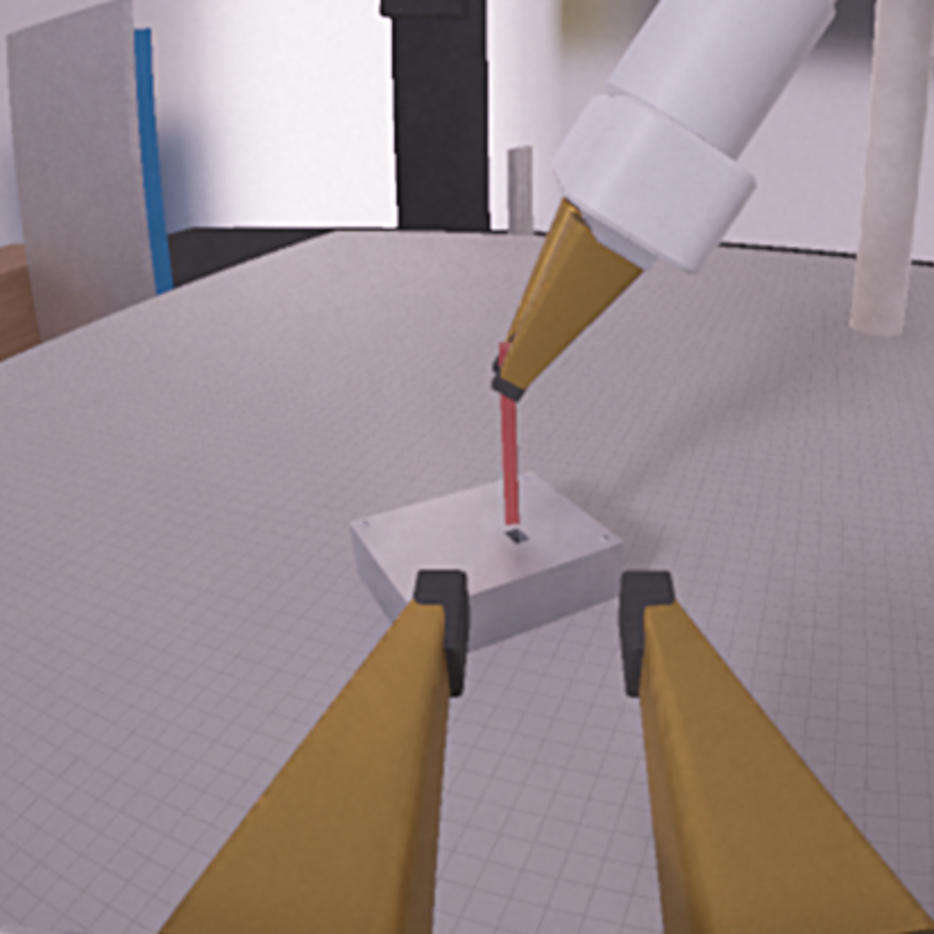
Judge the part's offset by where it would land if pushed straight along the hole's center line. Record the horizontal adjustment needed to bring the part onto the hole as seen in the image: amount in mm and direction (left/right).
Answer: 2 mm right
